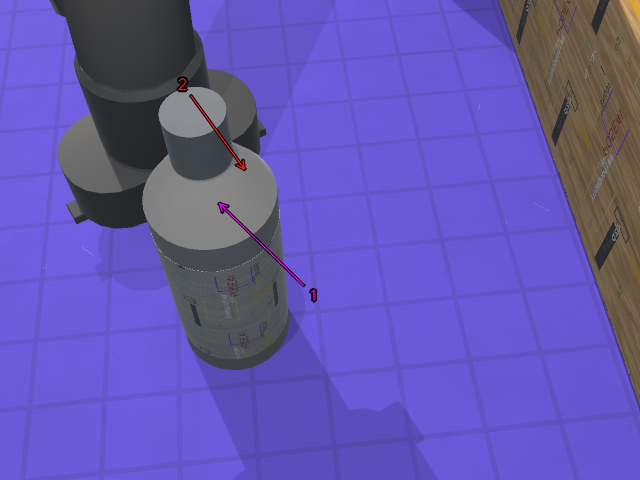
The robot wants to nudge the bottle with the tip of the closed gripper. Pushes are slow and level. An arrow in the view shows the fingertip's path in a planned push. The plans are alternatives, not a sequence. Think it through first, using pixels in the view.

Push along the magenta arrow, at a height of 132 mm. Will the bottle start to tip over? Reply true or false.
Center of mass: (223, 254)
Path: (303, 285) to (219, 203)
The push is 132 mm up, and the edge of the base is 32 mm past the center of mass.
Tipping takes table friction over about 0.2, and most tables have more.
Answer: true

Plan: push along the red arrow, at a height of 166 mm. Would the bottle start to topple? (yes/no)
Center of mass: (223, 254)
Path: (190, 95) to (244, 169)
The push is 166 mm up, and the edge of the base is 32 mm past the center of mass.
Tipping takes table friction over about 0.2, and most tables have more.
Answer: yes
